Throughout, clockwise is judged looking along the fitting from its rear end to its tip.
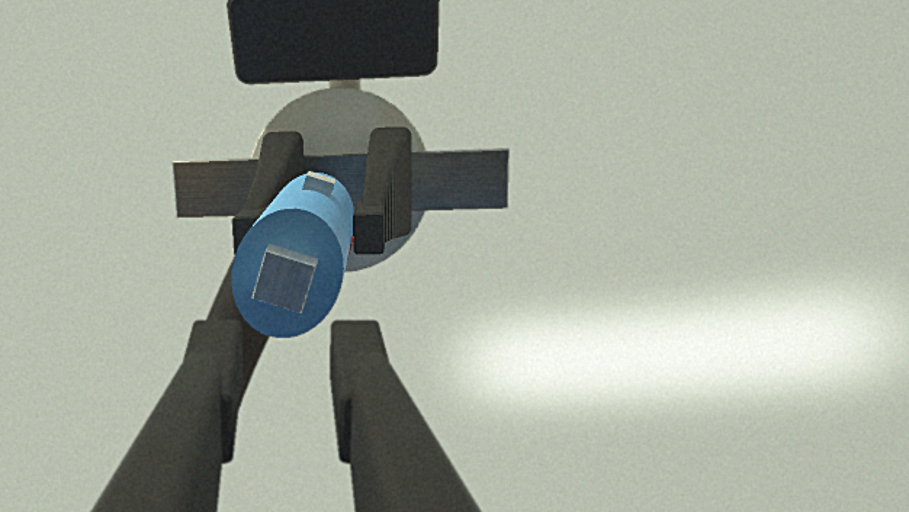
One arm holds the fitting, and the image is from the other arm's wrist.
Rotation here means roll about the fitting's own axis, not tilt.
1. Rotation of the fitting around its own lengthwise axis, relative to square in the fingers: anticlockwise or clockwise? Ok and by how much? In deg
19° anticlockwise
